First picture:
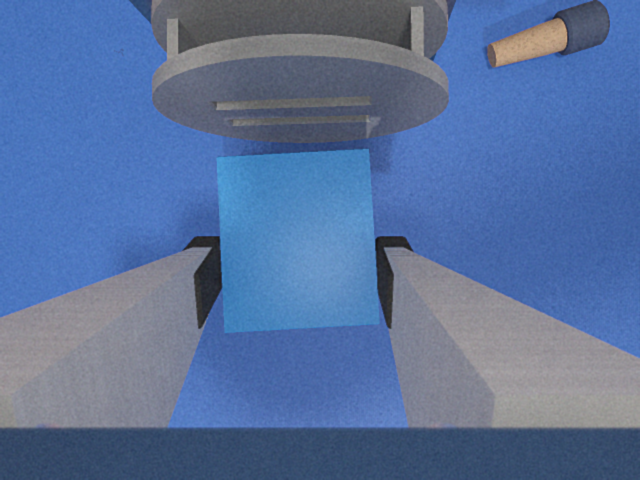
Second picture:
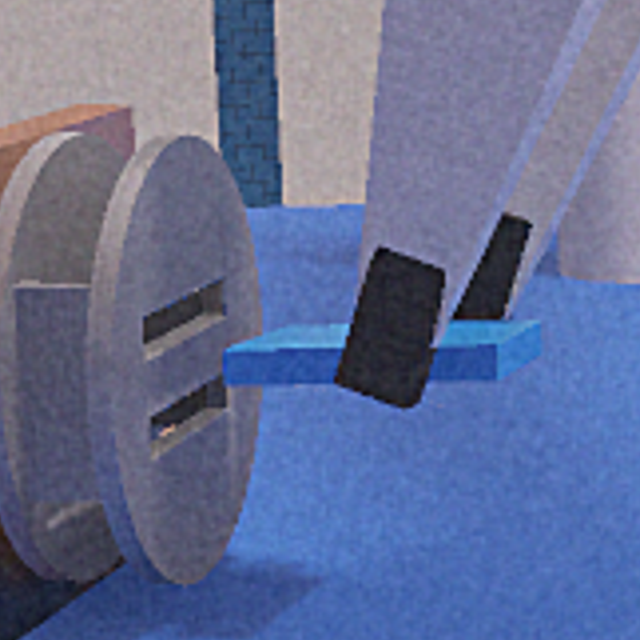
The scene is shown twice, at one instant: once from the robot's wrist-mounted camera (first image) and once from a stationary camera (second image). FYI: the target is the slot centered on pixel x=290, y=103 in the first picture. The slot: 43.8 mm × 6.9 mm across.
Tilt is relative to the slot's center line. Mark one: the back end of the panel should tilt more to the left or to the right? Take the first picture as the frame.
left
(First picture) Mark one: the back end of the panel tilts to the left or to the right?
right
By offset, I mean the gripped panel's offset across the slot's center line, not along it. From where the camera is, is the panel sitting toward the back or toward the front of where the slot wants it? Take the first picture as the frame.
back
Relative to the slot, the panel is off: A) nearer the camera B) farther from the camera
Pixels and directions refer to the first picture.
B
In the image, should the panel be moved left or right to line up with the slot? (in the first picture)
Left
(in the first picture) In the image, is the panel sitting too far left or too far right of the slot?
Right
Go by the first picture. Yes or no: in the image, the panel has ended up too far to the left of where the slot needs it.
No
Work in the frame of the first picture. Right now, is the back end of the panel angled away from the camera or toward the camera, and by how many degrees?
Toward the camera, 2 degrees
